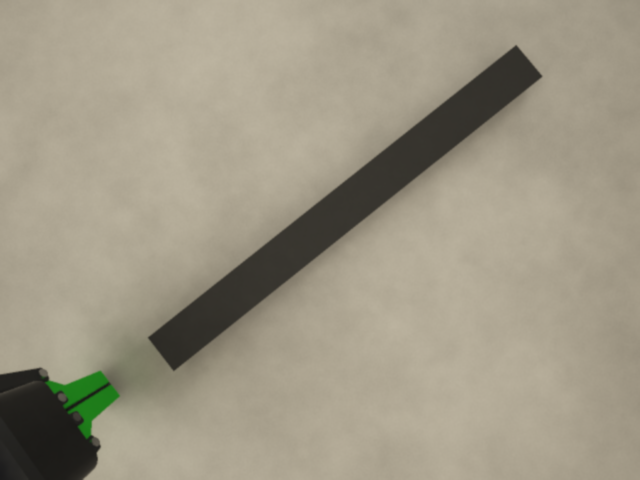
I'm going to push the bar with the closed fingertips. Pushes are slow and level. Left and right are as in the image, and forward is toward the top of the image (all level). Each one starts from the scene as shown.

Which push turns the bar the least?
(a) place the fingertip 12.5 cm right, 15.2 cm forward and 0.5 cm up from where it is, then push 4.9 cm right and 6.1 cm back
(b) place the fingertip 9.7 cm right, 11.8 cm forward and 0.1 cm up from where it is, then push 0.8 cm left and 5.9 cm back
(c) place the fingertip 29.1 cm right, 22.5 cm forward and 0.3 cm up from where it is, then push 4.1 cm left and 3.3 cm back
(c)

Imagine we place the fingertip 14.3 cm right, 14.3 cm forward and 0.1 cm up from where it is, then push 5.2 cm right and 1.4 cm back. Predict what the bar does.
It slides, and turns clockwise by about 15° (seen from above).

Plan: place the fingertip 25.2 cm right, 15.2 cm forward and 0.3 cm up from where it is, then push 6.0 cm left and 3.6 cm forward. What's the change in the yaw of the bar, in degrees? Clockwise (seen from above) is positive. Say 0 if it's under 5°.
-20

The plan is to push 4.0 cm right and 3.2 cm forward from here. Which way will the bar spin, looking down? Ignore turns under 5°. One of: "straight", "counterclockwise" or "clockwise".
straight

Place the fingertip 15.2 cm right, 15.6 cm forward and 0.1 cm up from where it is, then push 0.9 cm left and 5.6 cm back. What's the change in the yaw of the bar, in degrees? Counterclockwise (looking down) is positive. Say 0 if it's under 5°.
0

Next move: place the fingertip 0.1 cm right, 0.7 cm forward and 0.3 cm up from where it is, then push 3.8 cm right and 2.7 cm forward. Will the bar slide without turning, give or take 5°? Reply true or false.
true

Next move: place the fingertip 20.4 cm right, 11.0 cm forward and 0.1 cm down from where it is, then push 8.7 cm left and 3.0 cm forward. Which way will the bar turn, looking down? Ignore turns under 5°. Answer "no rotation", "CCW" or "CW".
CCW

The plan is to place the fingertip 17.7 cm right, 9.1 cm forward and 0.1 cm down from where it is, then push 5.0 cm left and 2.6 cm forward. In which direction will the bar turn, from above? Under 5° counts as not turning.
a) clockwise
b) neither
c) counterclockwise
b

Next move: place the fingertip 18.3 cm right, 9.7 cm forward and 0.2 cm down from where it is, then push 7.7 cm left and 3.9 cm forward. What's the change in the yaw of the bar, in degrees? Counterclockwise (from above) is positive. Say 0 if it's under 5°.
16

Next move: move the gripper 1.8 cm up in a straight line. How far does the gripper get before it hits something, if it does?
All the way

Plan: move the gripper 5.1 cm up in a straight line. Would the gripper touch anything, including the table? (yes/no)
no
